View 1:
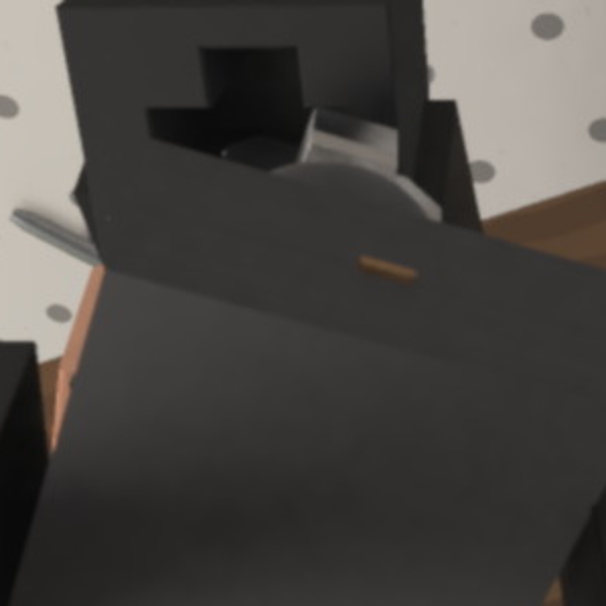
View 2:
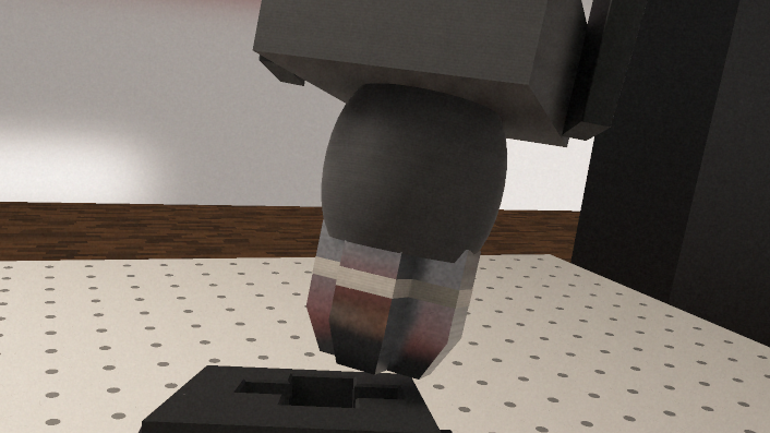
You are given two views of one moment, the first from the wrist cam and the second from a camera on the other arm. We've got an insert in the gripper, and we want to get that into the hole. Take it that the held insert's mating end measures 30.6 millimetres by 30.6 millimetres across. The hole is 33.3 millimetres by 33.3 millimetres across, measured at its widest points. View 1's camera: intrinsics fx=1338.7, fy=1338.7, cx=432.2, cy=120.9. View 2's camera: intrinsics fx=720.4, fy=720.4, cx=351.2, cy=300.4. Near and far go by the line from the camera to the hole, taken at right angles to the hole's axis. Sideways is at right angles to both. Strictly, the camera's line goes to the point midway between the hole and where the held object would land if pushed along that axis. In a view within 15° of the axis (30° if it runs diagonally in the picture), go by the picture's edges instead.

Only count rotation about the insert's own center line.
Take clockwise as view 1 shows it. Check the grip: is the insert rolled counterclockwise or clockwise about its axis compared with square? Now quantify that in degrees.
Clockwise, 17 degrees
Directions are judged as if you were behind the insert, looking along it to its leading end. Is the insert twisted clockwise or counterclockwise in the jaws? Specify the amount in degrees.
Clockwise, 17 degrees
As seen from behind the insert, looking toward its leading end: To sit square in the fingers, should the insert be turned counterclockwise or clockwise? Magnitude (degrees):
Counterclockwise, 17 degrees
